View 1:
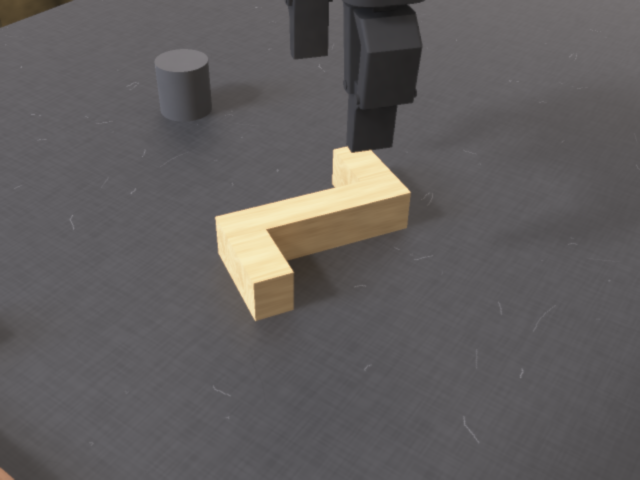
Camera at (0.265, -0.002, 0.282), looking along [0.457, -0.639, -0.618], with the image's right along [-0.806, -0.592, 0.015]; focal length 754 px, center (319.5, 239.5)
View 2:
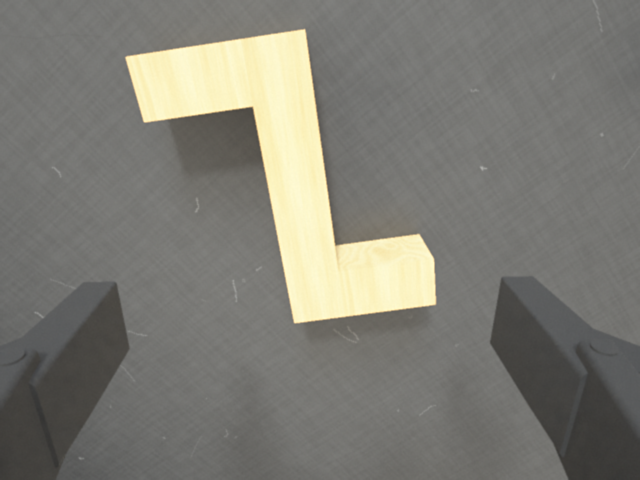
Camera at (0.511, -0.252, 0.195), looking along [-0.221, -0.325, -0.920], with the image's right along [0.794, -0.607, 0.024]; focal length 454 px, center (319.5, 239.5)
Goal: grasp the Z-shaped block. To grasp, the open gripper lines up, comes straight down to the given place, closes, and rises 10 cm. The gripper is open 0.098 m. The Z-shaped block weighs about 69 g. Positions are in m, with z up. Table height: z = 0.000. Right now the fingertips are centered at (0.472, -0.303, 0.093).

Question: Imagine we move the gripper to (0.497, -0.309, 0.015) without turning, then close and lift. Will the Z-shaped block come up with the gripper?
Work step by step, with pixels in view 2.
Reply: Open fingertips: (247, 189) and (483, 187)
Their height above the table: 0.015 m
Way in: clear.
The fingers overlap it by 0.012 m from their tips.
Width at the pads: 0.021 m
Once gripped, the pads press on it head-on.
Weight: about 69 g
Center of mass: (299, 185), 0.001 m horizontally from the middle of where it's gripped
The pads can hold that.
Answer: Yes

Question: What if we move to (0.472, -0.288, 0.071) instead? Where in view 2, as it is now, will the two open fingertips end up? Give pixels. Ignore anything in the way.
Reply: (113, 242) and (442, 238)

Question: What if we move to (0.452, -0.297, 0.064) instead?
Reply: (100, 287) and (400, 283)
